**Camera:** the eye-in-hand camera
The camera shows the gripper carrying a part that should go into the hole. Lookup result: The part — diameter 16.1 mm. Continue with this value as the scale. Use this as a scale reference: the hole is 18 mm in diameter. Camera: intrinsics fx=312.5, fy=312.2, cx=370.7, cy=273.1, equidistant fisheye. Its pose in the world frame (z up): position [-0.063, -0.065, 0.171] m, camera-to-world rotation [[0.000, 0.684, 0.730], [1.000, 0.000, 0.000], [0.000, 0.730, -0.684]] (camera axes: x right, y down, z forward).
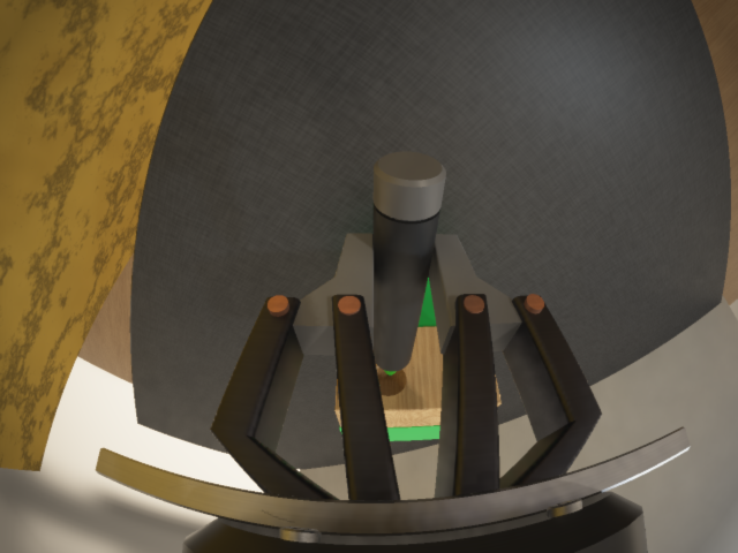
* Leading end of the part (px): (389, 374)
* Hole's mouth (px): (388, 379)
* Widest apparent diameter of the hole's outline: 37 px
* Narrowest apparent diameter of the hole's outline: 33 px
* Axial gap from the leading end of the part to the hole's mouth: 7.0 mm
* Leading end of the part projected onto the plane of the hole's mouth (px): (388, 380)
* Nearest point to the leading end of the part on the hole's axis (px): (388, 373)
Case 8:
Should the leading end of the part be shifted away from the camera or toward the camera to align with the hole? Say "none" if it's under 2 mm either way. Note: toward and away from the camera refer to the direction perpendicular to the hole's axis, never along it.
none
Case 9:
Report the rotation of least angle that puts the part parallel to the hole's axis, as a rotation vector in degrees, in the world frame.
[0, 0, 0]
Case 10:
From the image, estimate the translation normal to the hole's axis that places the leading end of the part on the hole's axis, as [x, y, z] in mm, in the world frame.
[0.0, -0.3, -0.8]
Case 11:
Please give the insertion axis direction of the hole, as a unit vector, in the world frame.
[1.00, 0.00, 0.00]
